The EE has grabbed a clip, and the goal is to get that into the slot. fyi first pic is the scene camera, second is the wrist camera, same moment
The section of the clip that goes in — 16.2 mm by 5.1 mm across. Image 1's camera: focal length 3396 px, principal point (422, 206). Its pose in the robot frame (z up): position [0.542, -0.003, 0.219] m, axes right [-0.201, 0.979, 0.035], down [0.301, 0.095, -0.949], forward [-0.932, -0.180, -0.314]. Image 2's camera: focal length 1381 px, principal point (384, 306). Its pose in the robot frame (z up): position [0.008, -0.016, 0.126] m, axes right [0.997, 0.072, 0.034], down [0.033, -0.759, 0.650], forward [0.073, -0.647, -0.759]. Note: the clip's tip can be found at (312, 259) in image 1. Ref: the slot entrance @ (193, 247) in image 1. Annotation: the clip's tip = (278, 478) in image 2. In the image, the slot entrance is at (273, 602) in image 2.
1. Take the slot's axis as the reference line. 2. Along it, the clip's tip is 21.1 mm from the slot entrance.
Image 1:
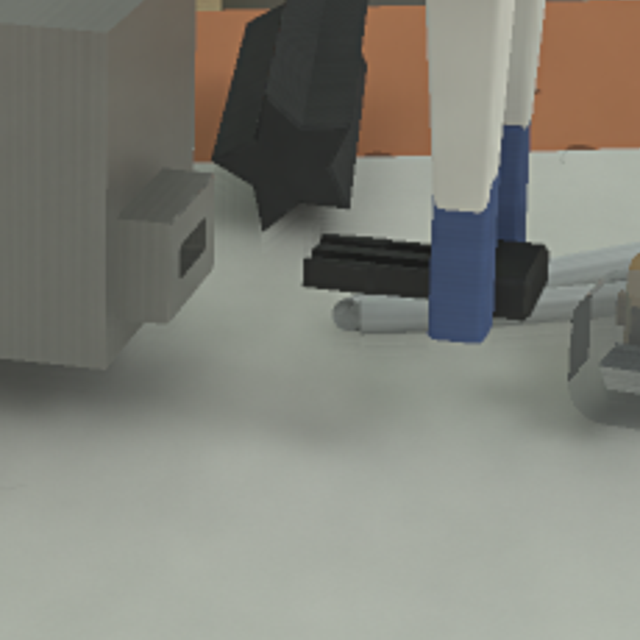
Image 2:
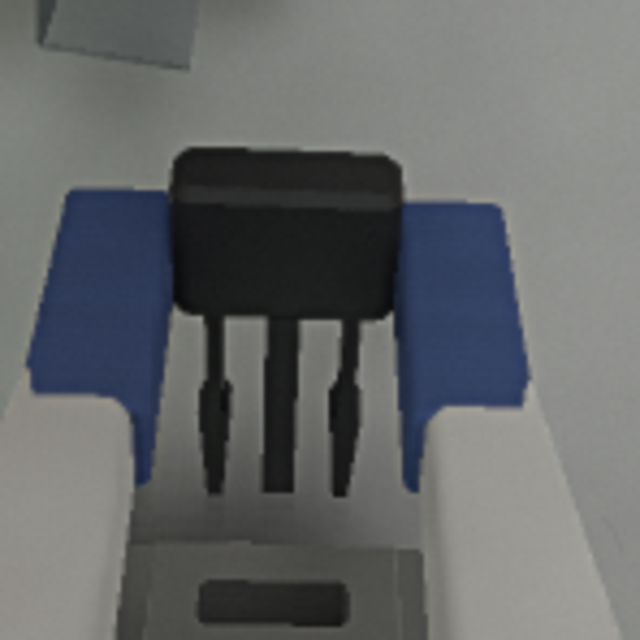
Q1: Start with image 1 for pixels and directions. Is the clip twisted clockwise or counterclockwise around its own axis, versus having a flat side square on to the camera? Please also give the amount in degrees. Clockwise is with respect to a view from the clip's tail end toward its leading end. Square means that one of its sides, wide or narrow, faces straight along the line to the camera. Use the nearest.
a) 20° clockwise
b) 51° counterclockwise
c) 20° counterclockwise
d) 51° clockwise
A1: c
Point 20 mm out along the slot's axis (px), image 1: (306, 259)
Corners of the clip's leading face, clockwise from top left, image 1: (322, 232), (322, 260), (302, 287), (303, 259)
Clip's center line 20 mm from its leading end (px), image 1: (427, 271)
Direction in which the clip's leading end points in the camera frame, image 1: [-0.98, -0.10, 0.18]
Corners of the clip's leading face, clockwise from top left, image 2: (209, 458), (346, 462), (347, 498), (206, 494)
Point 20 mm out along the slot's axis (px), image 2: (277, 485)
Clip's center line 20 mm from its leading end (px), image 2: (282, 336)
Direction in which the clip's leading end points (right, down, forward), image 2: [-0.07, 0.76, 0.65]
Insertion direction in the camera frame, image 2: [-0.07, 0.76, 0.65]
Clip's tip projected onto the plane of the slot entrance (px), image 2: (273, 602)
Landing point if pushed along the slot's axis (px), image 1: (193, 247)

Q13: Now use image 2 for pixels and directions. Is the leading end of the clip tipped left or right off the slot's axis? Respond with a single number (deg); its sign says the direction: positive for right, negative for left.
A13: 0
